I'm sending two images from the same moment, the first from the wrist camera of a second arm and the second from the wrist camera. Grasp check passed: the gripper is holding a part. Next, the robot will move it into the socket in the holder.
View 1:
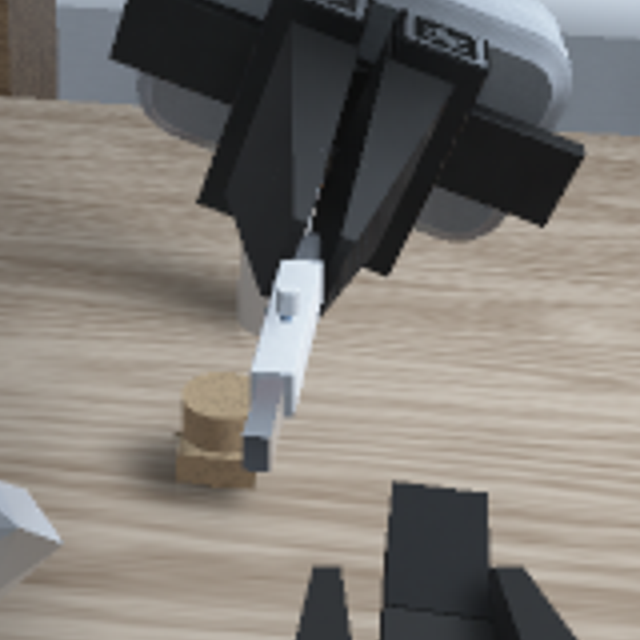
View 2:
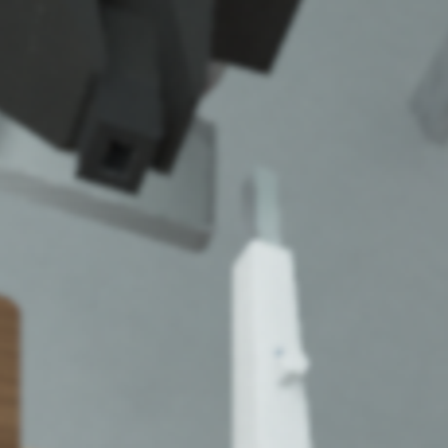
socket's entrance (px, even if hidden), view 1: [434, 523]
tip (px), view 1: [256, 454]
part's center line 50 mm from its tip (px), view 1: [299, 289]
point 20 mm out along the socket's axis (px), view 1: [435, 392]
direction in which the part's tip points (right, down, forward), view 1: [-0.14, 0.23, -0.96]
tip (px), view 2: [258, 177]
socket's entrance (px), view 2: [118, 158]
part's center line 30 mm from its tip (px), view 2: [267, 375]
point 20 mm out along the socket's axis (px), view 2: [116, 248]
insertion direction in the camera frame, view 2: [0.01, -0.54, 0.84]
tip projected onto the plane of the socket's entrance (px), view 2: [256, 171]
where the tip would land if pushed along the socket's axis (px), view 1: [253, 465]
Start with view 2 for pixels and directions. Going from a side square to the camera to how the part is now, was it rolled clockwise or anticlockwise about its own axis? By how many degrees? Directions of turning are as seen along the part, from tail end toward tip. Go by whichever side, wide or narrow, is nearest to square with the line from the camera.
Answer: Can't tell exactly from this view: somewhere between 42° clockwise and 7° clockwise. I'd look again from closer, or from another side.
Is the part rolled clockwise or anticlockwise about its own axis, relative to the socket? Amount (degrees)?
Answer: Unclear from this view: somewhere between 10° clockwise and 19° anticlockwise. A closer look or another angle would help.
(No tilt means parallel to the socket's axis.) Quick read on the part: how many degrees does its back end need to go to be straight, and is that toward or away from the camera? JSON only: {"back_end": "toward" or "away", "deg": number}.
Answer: {"back_end": "toward", "deg": 13}
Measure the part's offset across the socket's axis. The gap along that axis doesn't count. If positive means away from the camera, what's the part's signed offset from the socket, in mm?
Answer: +3.9 mm
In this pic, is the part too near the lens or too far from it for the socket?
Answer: Too far
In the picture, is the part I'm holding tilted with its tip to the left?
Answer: No
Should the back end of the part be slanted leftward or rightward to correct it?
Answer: It should be slanted rightward.
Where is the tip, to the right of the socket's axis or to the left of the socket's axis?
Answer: right
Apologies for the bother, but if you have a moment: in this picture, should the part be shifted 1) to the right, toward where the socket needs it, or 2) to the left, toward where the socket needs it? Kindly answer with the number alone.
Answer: 2
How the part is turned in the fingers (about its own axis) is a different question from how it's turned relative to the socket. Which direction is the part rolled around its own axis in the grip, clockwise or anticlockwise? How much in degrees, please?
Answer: Unclear from this view: probably between 31° clockwise and 3° clockwise. I'd look again from closer, or from another side.
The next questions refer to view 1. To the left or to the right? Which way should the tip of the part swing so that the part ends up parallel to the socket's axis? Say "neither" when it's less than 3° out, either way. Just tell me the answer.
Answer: neither
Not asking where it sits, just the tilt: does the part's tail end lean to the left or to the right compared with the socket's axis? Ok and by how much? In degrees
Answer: left, 1°
